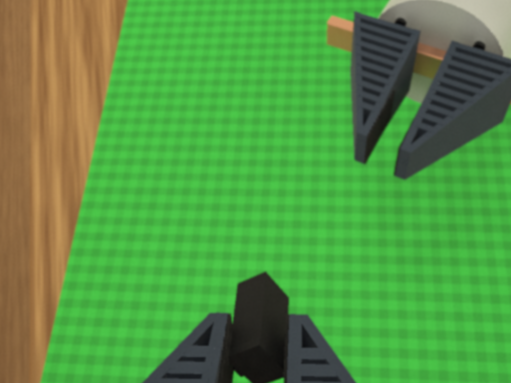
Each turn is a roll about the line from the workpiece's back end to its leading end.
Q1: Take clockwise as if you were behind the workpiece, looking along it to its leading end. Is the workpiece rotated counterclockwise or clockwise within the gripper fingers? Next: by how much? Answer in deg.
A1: 32 deg counterclockwise
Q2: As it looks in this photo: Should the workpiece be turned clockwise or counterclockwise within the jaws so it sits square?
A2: clockwise
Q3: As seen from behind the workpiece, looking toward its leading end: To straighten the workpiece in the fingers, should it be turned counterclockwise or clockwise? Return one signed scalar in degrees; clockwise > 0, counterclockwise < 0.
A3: +32
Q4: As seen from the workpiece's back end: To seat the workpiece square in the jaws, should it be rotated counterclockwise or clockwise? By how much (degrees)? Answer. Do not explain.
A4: 32 deg clockwise
